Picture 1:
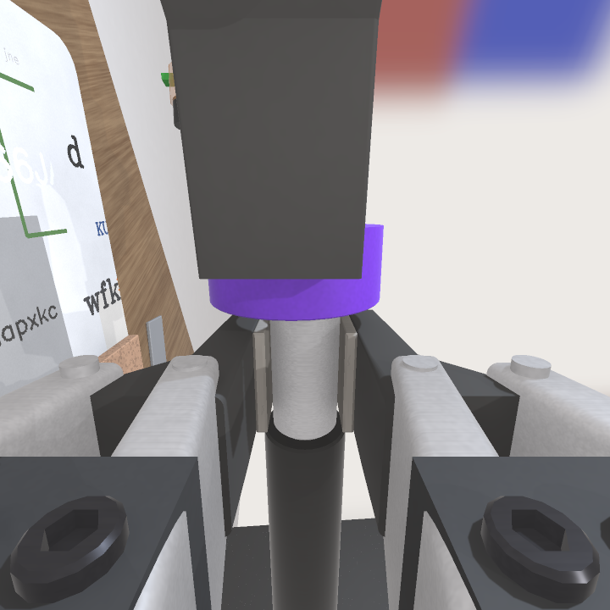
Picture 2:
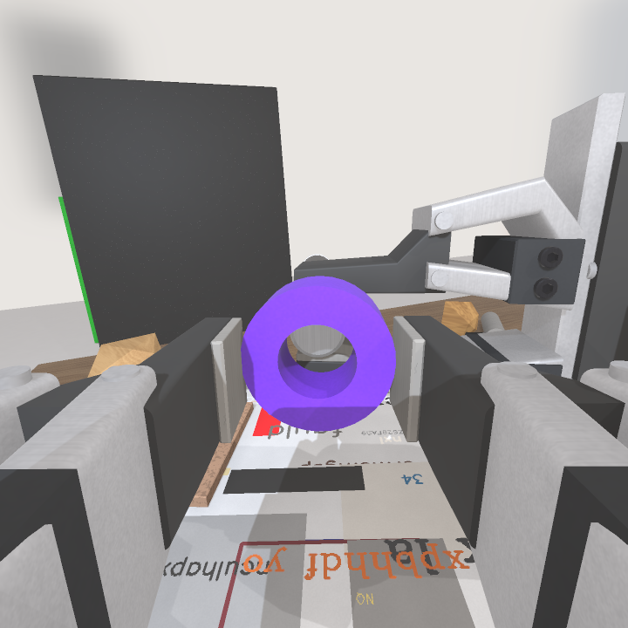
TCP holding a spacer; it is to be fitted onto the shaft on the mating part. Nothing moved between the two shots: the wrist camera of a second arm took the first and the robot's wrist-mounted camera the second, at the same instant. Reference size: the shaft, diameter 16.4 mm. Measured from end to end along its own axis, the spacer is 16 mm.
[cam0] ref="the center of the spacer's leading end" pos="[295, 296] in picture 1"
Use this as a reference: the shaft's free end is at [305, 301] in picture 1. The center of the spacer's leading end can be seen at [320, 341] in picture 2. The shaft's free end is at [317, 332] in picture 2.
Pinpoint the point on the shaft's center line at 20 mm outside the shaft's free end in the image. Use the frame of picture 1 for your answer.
[305, 211]

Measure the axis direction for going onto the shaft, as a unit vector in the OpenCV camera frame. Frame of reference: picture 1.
[0.00, 0.95, 0.32]

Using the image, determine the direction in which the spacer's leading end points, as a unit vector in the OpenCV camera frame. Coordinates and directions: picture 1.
[0.01, 0.97, 0.26]

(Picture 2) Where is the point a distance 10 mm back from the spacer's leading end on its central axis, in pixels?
[318, 354]

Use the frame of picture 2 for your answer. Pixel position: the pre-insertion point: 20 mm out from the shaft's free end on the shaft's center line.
[318, 358]

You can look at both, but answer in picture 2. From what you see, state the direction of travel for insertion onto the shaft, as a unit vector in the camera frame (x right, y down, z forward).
[0.01, -0.25, 0.97]

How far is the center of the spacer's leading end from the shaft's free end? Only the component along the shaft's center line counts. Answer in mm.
1.6 mm

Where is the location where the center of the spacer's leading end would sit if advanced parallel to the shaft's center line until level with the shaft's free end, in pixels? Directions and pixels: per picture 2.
[320, 339]

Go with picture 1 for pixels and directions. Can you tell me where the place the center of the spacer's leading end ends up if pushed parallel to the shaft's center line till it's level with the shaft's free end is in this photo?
[295, 302]

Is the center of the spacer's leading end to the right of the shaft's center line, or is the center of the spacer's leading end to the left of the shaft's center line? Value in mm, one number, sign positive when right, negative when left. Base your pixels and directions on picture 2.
+0.7

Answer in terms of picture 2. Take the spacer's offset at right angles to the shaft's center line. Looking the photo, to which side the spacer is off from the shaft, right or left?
Right

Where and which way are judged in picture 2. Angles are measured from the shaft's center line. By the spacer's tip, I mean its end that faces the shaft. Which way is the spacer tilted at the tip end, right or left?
Right

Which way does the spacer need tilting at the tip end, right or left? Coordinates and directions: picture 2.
Left

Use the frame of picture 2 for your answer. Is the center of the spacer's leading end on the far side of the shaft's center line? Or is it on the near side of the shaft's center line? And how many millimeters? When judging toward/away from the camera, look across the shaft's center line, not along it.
2.2 mm to the far side
